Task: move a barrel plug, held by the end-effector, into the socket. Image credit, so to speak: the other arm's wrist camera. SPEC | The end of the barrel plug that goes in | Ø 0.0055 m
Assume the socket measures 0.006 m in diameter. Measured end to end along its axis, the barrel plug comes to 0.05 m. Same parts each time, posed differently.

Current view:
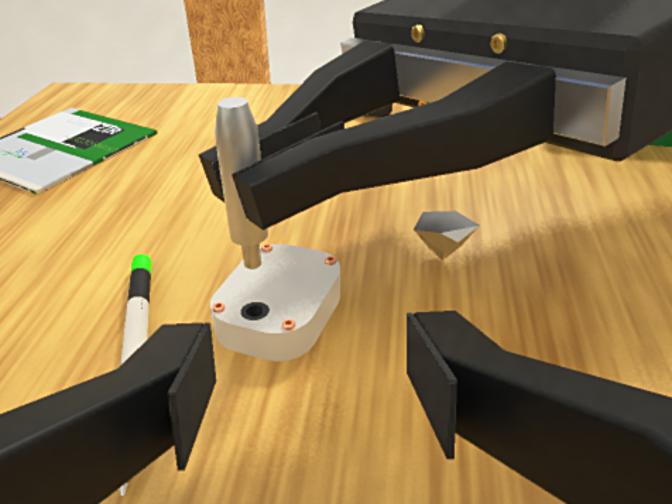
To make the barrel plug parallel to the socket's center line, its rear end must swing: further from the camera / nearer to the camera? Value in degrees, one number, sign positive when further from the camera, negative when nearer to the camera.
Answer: +0.1
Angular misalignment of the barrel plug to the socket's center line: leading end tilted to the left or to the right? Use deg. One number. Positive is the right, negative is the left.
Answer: 0.0
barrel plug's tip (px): (253, 265)
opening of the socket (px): (254, 311)
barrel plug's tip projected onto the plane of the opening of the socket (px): (258, 310)
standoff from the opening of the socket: 17.9 mm

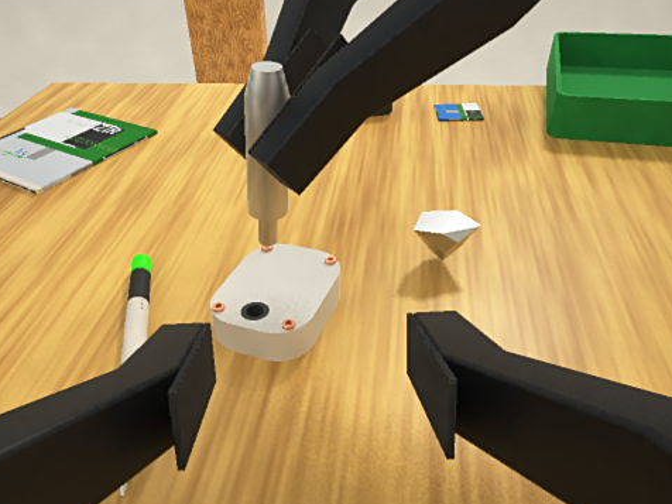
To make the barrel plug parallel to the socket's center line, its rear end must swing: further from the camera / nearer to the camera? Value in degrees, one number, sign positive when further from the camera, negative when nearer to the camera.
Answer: +1.5
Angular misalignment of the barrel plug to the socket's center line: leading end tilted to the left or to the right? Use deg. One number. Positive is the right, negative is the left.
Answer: -4.5
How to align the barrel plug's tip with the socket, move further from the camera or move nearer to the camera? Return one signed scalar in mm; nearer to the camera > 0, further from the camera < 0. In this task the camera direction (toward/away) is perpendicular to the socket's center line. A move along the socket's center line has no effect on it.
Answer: -1.8
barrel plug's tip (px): (267, 243)
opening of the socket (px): (254, 311)
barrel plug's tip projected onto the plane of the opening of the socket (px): (274, 312)
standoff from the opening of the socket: 26.7 mm

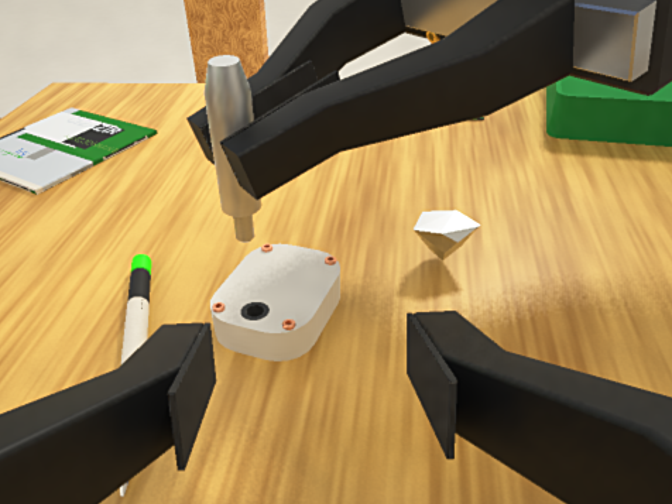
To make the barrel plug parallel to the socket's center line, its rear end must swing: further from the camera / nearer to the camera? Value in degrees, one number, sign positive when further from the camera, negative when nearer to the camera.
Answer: +2.4
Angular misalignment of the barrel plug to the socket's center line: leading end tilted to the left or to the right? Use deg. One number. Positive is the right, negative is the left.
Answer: -0.4
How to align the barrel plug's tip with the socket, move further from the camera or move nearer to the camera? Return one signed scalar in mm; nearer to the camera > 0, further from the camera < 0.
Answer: -1.7
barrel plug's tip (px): (245, 238)
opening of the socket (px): (254, 311)
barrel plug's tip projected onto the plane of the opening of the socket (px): (255, 314)
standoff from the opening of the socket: 28.9 mm

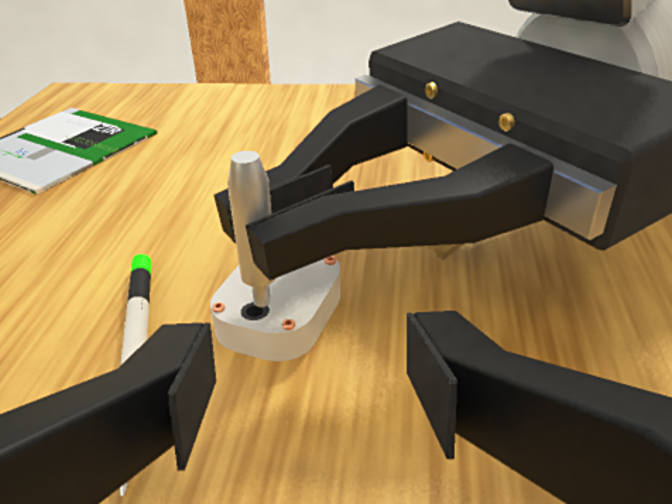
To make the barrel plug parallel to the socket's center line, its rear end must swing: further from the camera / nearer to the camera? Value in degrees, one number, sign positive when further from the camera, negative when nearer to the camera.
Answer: 0.0
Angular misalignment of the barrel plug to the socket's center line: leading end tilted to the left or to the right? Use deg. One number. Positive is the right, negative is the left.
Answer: 0.0
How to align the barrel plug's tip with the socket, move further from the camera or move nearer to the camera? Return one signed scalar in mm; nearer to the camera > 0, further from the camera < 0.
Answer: -1.3
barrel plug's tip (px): (262, 303)
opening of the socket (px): (254, 311)
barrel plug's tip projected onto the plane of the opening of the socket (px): (263, 312)
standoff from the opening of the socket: 3.8 mm

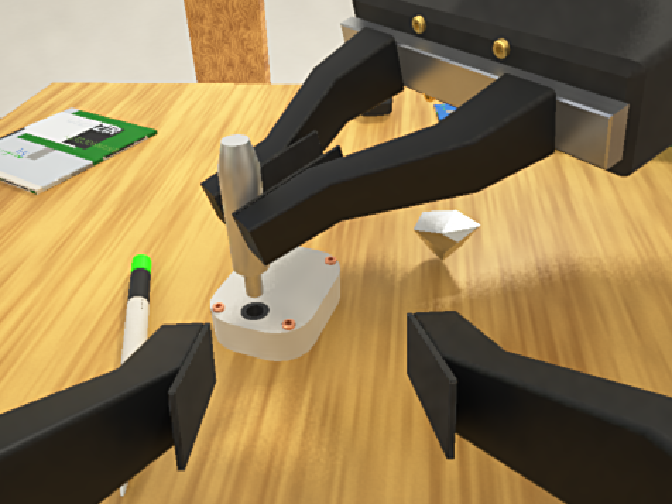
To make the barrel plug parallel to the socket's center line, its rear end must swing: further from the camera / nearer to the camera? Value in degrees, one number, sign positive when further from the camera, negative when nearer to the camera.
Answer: -0.5
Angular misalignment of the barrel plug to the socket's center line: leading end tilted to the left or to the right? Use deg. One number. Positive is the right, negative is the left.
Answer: +0.1
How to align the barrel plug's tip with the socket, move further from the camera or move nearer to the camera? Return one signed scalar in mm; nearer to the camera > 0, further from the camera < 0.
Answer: -3.3
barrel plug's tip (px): (255, 294)
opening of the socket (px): (254, 311)
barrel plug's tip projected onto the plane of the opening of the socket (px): (258, 317)
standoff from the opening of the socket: 9.3 mm

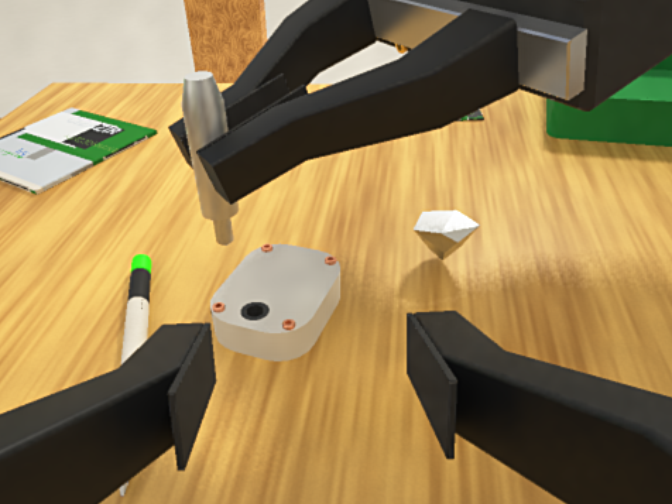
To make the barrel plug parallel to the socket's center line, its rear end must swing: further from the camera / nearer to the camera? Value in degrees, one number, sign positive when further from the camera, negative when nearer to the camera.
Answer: -0.8
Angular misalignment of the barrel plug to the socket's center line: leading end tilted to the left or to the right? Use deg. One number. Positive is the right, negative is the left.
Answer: +0.3
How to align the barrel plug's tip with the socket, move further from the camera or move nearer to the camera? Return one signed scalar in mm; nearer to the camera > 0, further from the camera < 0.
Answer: +8.5
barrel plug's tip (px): (225, 242)
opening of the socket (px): (254, 311)
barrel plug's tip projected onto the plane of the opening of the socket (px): (234, 297)
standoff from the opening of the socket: 22.2 mm

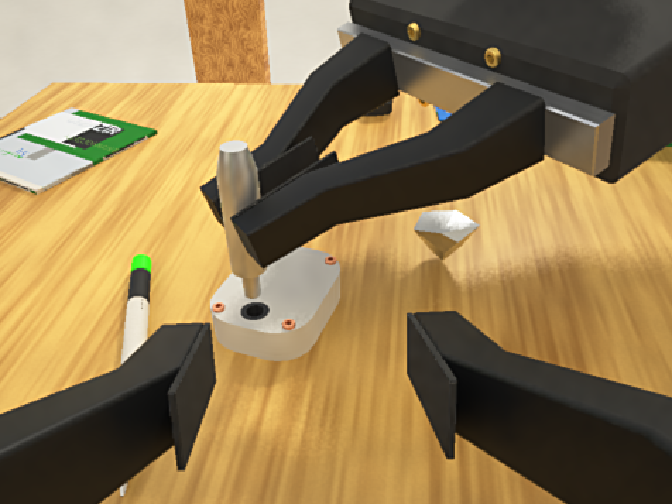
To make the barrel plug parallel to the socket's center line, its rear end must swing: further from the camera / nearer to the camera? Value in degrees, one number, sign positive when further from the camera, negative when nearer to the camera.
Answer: 0.0
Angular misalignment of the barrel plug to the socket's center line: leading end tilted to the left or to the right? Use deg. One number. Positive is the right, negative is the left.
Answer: 0.0
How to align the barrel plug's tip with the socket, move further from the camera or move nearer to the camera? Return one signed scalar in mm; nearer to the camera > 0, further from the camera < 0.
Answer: 0.0
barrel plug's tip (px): (252, 295)
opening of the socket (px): (254, 311)
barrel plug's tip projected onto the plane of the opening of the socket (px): (254, 311)
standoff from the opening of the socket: 6.4 mm

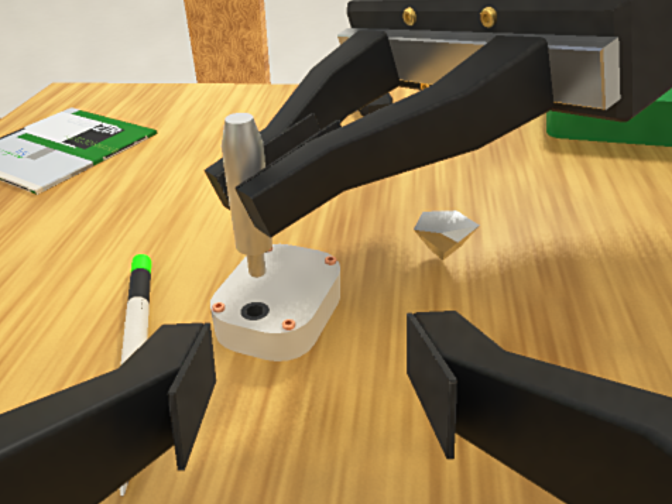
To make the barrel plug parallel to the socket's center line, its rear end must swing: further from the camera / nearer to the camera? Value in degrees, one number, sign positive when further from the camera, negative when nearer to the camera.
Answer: 0.0
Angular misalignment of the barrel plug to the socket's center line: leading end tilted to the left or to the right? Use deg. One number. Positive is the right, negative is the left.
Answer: 0.0
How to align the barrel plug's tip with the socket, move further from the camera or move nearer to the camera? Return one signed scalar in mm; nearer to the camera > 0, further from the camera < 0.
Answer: +2.4
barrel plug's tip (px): (257, 274)
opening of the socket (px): (254, 311)
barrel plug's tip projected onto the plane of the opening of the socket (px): (261, 305)
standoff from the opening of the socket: 12.8 mm
